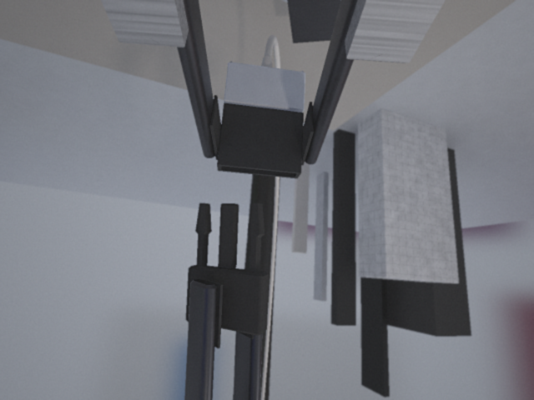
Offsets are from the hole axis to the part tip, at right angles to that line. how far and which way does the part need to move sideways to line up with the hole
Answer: 10.8 mm right
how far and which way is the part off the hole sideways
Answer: 10.8 mm left
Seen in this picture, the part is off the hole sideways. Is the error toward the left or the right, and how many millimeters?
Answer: Toward the left, 10.8 mm
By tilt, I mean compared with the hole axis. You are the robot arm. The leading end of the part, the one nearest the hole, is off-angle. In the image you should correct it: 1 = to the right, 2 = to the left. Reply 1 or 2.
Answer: 1
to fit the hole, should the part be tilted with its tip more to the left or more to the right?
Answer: right
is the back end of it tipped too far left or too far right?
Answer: right
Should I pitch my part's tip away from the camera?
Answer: Yes.
